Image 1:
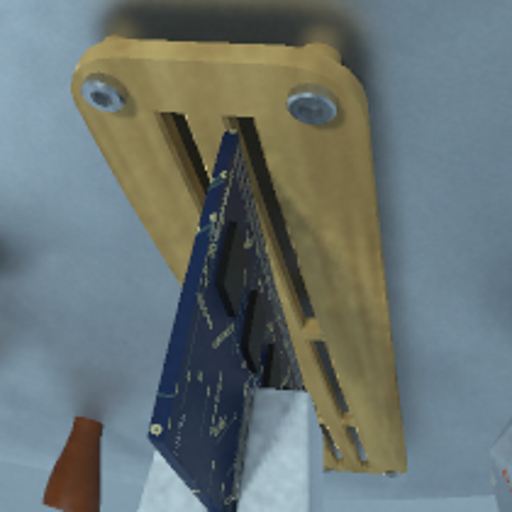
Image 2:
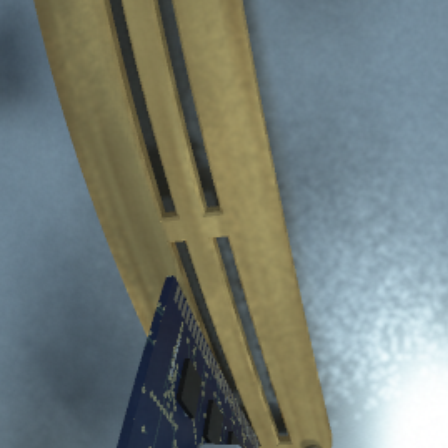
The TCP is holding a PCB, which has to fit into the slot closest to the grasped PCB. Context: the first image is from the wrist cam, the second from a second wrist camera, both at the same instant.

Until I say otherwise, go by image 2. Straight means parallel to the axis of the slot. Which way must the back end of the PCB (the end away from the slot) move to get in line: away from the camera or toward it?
Toward it
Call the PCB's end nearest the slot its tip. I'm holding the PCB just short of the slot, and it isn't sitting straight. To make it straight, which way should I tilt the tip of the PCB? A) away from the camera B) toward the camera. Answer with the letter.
A
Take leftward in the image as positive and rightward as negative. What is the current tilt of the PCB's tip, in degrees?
2°
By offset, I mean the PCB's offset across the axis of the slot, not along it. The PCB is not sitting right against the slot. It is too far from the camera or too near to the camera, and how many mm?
Too near to the camera, by 1.2 mm.
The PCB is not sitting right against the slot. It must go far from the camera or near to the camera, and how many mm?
Far from the camera, by 1.2 mm.
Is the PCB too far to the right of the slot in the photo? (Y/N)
Y
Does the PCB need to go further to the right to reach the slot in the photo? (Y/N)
N
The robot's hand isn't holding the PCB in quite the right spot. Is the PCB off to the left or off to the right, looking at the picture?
It's off to the right.
